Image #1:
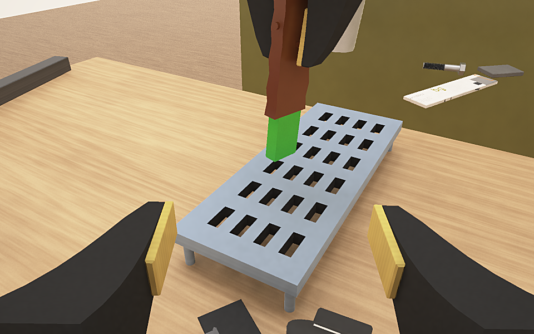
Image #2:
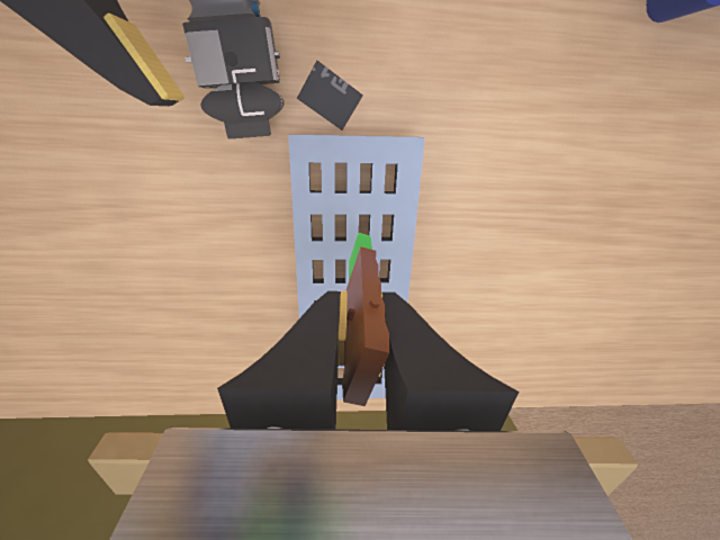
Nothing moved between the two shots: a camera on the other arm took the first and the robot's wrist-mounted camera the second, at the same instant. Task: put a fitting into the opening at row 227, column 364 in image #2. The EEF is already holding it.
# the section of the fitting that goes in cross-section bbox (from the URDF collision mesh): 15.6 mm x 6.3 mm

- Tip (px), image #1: (280, 154)
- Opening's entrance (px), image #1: (270, 196)
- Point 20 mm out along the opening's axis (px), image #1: (271, 165)
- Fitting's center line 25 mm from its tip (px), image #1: (285, 108)
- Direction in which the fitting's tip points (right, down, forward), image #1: [-0.07, 0.85, 0.52]
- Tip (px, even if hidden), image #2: (359, 248)
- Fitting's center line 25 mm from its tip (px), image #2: (360, 272)
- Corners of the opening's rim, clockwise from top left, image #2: (358, 214), (370, 214), (369, 241), (358, 241)
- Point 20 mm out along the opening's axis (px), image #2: (367, 240)
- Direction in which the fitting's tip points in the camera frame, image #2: [-0.01, -0.45, 0.89]
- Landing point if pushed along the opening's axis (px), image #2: (356, 230)
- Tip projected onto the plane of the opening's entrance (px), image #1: (279, 197)
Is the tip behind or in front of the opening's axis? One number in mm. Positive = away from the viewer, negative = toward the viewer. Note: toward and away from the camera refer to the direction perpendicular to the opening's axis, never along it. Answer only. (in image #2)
0.4
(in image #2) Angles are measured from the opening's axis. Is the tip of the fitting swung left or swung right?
It's swung right.
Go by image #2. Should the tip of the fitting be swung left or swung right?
It should be swung left.
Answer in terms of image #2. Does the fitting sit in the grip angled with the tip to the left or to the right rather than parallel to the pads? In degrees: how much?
0°
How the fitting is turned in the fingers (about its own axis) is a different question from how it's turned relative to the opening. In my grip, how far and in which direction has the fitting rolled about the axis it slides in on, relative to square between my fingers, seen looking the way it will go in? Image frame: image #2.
15° clockwise
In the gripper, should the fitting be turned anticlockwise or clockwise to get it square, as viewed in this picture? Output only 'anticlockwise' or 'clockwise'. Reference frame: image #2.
anticlockwise
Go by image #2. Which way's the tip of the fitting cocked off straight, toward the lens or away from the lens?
Toward
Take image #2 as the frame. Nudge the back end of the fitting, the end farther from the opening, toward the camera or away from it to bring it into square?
Toward the camera
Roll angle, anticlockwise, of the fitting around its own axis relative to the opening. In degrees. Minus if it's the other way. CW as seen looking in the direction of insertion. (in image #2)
-15
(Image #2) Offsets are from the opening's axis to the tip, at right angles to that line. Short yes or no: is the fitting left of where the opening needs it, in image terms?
Yes
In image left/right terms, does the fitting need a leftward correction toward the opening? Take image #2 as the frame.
No
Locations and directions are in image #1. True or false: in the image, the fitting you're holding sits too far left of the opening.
False
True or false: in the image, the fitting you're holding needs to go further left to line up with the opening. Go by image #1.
True
